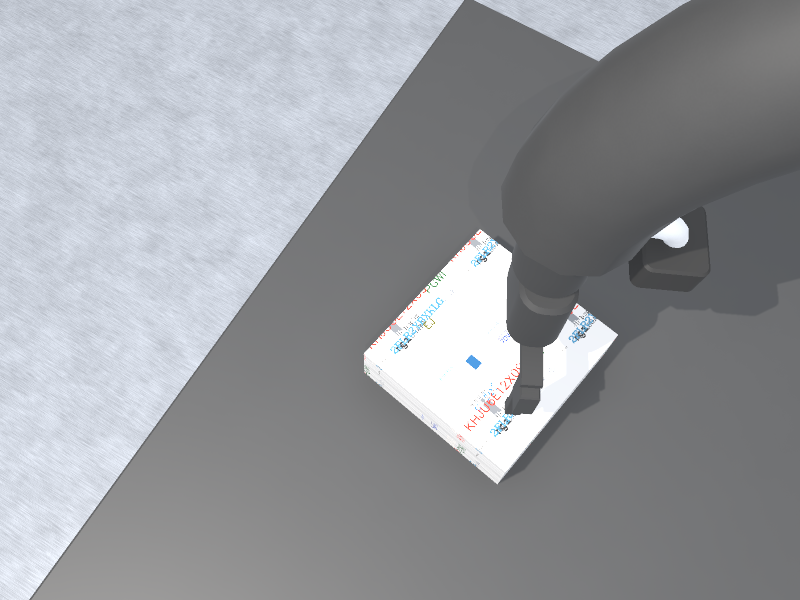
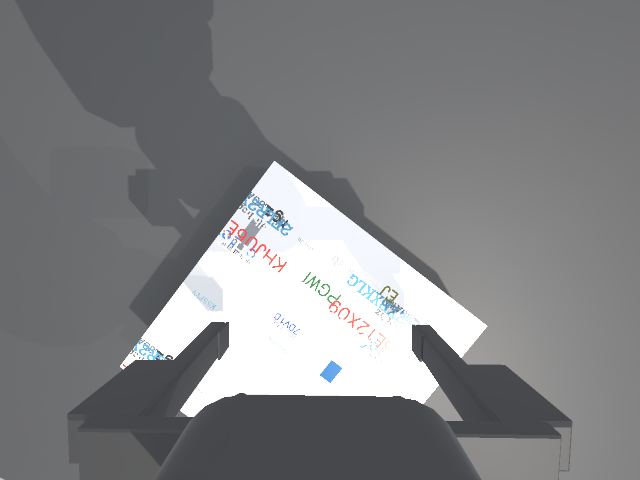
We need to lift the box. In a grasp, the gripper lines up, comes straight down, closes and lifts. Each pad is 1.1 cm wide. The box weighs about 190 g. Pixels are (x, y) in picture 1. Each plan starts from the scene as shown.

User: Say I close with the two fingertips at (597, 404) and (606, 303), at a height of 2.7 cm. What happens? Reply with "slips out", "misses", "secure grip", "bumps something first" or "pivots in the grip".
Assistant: slips out

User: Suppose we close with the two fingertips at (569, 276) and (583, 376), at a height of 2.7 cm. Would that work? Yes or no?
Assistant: No
